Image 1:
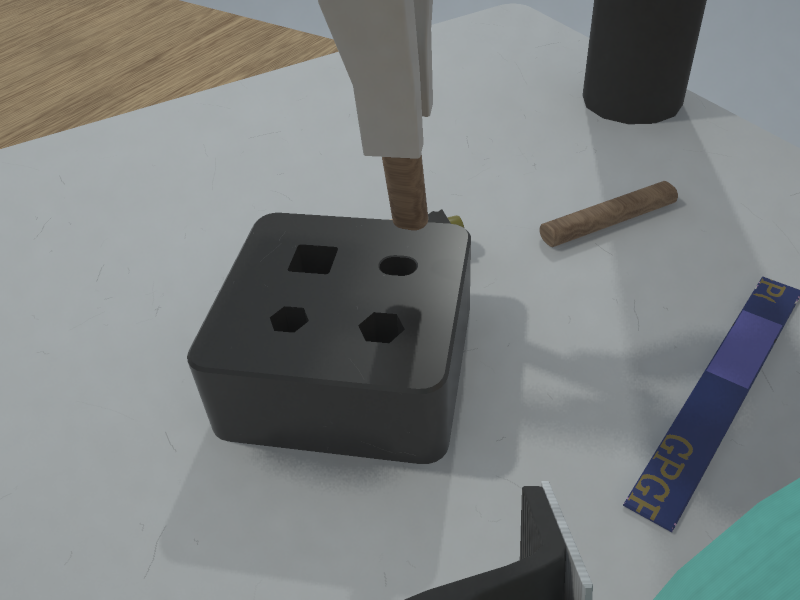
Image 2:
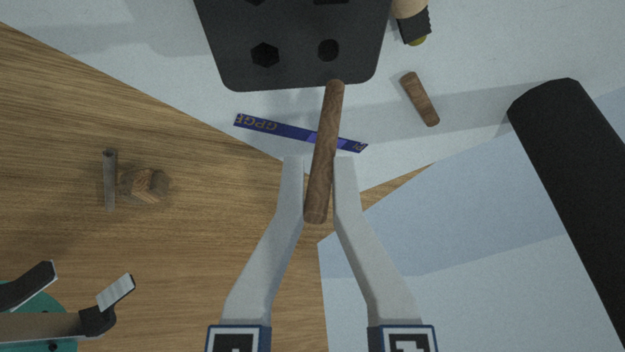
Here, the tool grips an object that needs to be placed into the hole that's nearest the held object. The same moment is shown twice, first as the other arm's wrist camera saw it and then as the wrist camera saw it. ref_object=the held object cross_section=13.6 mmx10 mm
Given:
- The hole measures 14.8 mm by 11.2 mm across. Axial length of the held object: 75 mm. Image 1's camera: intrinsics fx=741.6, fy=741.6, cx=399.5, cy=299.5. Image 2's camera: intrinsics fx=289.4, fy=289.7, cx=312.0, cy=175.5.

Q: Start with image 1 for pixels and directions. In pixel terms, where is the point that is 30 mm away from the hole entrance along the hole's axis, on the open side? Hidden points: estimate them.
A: (393, 203)
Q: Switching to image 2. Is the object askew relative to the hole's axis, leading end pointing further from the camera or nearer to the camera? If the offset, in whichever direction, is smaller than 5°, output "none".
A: none
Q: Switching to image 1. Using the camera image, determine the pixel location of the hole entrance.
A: (398, 265)
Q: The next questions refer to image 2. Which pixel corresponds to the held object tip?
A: (334, 88)
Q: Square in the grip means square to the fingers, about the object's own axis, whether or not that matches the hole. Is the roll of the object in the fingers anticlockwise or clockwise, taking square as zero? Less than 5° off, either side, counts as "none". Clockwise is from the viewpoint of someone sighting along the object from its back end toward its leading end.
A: clockwise
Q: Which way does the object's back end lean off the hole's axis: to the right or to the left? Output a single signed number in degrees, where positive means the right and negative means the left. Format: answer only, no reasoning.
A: -14.1
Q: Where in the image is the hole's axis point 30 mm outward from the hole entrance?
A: (335, 91)
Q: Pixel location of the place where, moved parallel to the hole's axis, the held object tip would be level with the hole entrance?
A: (329, 60)
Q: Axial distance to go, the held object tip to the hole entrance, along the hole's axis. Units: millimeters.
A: 22.0 mm
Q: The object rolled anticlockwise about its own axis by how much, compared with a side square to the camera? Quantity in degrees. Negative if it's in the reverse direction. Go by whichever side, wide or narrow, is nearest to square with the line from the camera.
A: -4.0
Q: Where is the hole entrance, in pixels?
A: (328, 51)
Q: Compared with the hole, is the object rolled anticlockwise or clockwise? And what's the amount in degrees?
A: 6.9° clockwise
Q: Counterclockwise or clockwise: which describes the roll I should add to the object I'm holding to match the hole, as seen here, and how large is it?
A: Counterclockwise, 6.9°.
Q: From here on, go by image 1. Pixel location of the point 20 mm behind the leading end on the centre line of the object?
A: (405, 184)
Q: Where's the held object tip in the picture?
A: (410, 219)
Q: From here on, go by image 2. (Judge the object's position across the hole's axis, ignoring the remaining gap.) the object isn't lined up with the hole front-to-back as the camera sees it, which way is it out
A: back, away from the camera
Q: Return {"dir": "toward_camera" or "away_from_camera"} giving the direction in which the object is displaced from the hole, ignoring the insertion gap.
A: {"dir": "away_from_camera"}
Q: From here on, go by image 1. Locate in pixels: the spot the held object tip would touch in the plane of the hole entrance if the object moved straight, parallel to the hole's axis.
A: (412, 264)
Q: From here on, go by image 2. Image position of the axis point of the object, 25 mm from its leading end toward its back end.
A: (329, 124)
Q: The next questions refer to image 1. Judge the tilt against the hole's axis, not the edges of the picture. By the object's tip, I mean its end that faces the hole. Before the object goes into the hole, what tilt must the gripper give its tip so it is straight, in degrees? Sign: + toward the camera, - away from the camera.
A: +14.1°
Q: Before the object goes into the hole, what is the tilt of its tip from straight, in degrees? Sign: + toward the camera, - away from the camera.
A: -14.1°
